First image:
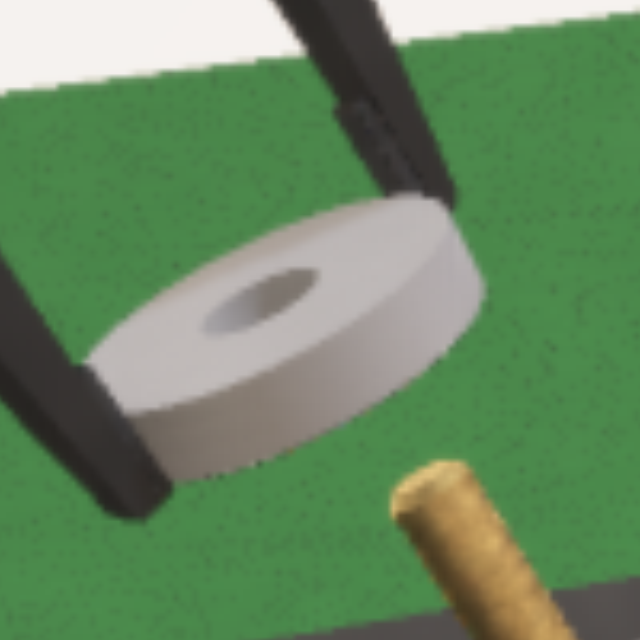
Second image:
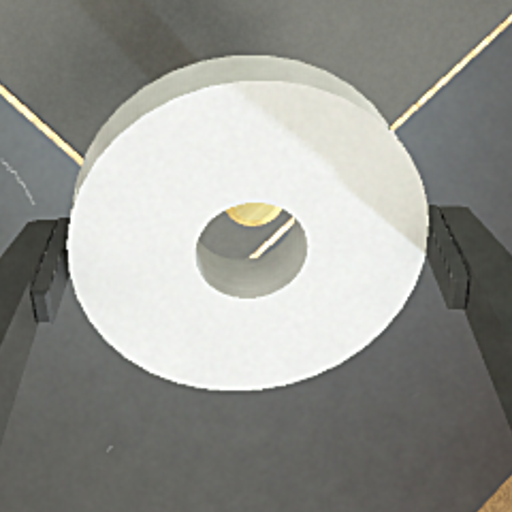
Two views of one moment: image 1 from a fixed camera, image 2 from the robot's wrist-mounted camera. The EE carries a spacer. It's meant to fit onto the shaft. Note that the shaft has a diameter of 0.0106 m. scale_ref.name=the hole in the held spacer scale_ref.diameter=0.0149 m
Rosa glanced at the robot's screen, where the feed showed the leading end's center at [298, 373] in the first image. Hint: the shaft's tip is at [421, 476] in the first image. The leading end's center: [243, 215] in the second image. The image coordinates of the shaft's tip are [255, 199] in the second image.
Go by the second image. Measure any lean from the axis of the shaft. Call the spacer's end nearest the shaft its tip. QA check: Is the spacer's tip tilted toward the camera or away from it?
The tip is tilted 8° toward the camera.
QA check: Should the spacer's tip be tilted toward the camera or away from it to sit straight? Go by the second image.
The tip should be tilted 8° away from the camera.
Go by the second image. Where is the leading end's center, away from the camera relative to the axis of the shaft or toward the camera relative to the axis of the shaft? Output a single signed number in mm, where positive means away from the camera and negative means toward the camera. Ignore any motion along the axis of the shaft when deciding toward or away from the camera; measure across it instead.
-5.2
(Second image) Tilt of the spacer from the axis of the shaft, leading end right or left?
Right
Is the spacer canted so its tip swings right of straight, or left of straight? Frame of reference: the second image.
Right
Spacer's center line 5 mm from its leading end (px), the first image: [278, 336]
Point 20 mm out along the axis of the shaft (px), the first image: [331, 332]
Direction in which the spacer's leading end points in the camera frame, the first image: [0.39, 0.82, 0.42]
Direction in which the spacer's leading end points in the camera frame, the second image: [-0.10, -0.47, 0.88]
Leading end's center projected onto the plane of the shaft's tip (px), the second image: [230, 177]
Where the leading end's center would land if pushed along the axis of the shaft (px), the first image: [378, 499]
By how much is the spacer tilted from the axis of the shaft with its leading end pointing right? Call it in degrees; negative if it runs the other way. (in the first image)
-4
